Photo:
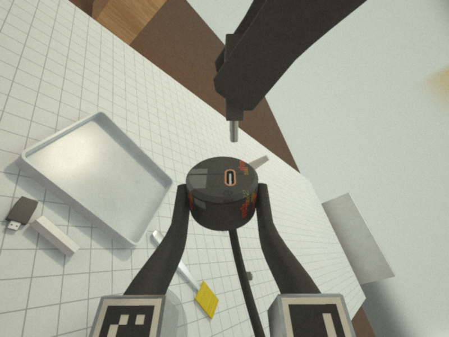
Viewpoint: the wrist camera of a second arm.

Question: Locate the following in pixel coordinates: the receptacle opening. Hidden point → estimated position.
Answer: (230, 177)
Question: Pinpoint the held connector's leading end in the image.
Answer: (233, 140)
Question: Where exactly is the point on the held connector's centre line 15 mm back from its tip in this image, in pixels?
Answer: (233, 92)
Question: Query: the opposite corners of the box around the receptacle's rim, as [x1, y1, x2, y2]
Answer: [226, 170, 234, 184]
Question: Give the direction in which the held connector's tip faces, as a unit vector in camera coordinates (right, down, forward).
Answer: [0.01, 0.95, 0.30]
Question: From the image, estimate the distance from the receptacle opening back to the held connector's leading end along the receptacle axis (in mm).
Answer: 14.9
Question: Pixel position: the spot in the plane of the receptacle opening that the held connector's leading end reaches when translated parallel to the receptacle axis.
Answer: (233, 175)
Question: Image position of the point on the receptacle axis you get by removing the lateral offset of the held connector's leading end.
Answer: (230, 141)
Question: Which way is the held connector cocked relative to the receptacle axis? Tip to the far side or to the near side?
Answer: Near side
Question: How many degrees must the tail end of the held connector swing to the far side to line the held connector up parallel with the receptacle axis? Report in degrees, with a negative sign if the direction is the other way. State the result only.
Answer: -18
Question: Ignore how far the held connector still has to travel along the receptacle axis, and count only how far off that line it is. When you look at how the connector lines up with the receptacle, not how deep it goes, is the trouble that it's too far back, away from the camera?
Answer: Yes
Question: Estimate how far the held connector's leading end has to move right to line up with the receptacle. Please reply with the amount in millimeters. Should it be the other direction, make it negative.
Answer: -1.2
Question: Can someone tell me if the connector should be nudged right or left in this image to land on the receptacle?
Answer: It should be nudged left.
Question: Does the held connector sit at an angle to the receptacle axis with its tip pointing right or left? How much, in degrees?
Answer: 0°
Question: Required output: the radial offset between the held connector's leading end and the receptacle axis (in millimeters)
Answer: 1.7
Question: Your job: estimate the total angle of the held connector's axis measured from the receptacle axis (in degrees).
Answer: 18
